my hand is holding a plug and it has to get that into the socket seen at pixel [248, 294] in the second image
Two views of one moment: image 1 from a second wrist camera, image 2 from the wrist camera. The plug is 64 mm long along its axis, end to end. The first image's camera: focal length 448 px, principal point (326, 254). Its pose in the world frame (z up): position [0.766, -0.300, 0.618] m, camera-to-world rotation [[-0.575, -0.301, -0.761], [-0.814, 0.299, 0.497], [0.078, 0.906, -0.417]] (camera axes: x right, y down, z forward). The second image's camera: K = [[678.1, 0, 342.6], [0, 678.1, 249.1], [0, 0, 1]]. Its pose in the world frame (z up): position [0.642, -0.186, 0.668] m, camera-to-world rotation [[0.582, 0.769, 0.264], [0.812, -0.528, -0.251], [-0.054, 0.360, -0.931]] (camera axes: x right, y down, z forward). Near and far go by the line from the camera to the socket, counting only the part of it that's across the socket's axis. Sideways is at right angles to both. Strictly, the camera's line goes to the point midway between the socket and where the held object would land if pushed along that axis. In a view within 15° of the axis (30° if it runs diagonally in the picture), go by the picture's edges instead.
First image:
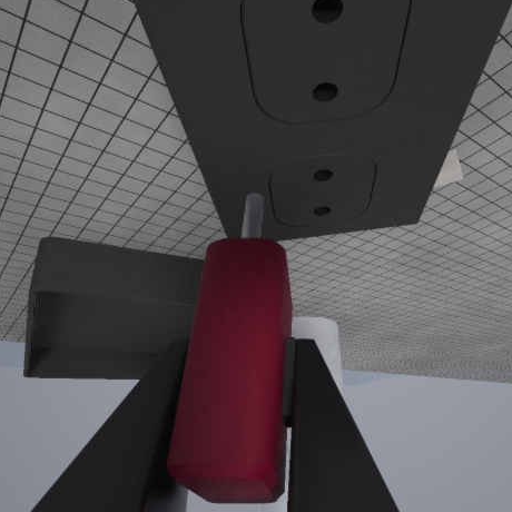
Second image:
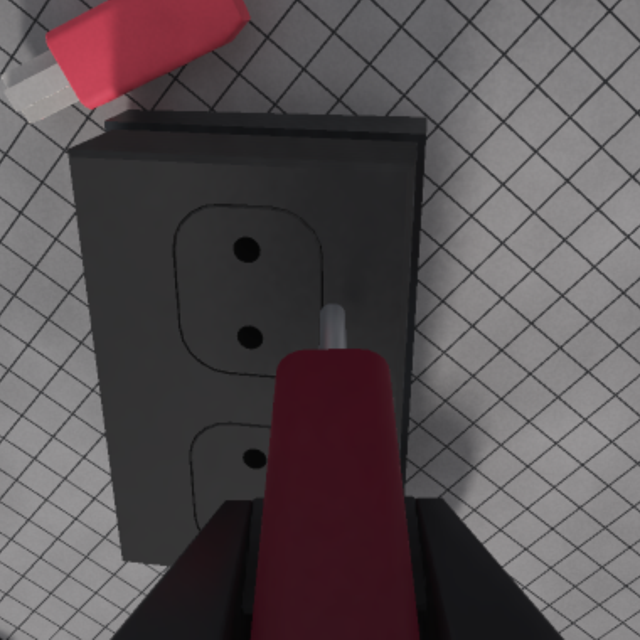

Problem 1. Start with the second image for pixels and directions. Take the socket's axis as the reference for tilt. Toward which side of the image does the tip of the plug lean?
Left
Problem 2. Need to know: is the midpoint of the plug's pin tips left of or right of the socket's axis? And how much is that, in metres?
Right, 0.0192 m
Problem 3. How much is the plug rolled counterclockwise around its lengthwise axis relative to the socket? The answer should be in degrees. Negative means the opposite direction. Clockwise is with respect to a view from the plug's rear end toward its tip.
0
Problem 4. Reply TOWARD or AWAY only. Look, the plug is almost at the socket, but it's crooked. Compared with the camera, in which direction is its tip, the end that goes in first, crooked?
TOWARD
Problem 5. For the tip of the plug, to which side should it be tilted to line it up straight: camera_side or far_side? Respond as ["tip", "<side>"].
["tip", "far_side"]
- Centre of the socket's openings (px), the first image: (322, 194)
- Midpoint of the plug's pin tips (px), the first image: (260, 222)
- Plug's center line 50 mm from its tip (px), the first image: (239, 415)
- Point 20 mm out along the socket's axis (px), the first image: (333, 256)
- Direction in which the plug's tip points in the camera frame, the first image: [-0.01, -0.81, 0.58]
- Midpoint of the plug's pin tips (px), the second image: (332, 353)
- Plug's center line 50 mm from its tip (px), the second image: (335, 625)
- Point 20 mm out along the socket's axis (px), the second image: (218, 344)
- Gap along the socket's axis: 0.0099 m
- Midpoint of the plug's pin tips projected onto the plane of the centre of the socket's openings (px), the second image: (339, 328)
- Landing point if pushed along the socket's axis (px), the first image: (256, 190)
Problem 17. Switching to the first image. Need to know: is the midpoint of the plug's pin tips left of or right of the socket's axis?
Left
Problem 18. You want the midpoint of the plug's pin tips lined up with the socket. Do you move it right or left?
Right
